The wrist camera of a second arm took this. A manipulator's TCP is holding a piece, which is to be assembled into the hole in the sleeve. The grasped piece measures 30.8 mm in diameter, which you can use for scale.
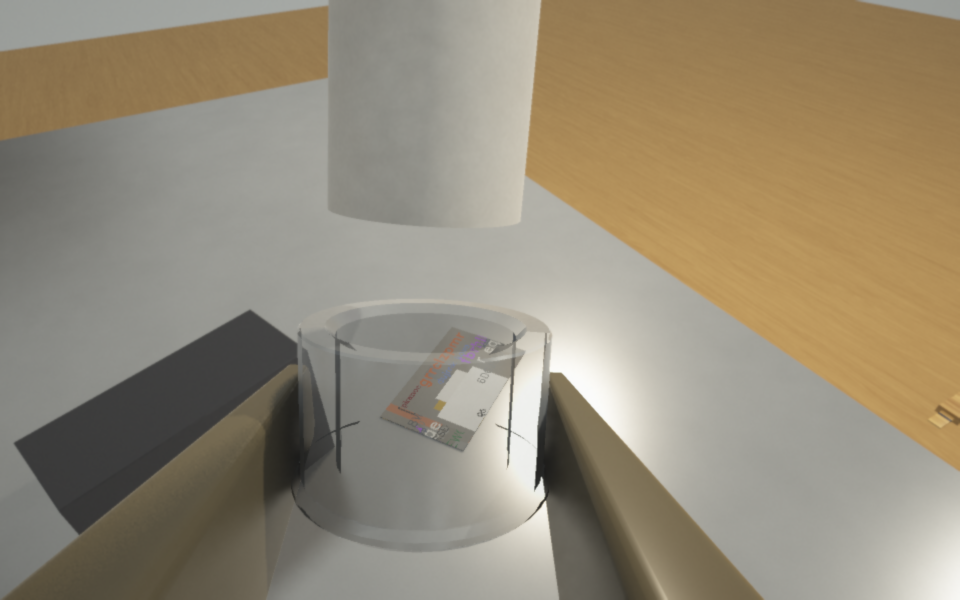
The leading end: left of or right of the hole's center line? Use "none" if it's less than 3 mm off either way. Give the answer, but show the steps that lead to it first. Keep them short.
Leading end at (425, 212), hole at (427, 323)
Gap along the axis ≈ 19.3 mm
Pushed straight in, it lands at (422, 328)
Its miss has a component of 4.3 px left
Scale that way ≈ 5.86 px/mm
Offset = 4.3 / 5.86 = 0.7 mm
So: none
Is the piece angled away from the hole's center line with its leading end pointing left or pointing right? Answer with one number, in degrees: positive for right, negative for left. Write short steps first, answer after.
Leading end at (425, 212)
20 mm back along its center line: (432, 81)
If it were straight, that would be at (428, 82)
The difference has a component of 3.4 px right
At about 6.54 px/mm, that's 3.4 / 6.54 = 0.5 mm
Its back end leans asin(0.5 / 20) = 1° that way, so its leading end points left
So: -1
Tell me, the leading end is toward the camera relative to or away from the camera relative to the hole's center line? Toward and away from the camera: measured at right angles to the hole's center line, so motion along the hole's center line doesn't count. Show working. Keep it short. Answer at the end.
Leading end at (425, 212), hole at (427, 323)
Gap along the axis ≈ 19.3 mm
Pushed straight in, it lands at (422, 328)
Its miss has a component of 4.6 px toward the camera
Scale that way ≈ 1.45 px/mm
Offset = 4.6 / 1.45 = 3.2 mm
So: toward
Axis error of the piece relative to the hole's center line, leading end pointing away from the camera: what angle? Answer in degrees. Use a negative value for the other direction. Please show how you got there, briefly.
If it were straight, the piece would be seen about 87° from end-on
It's seen about 83° from end-on
Its back end leans 87 - 83 = 4° toward the camera, so its leading end points away from the camera
So: +4
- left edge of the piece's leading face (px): (329, 206)
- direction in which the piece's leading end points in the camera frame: [-0.07, 0.96, 0.26]
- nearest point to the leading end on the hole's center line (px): (430, 211)
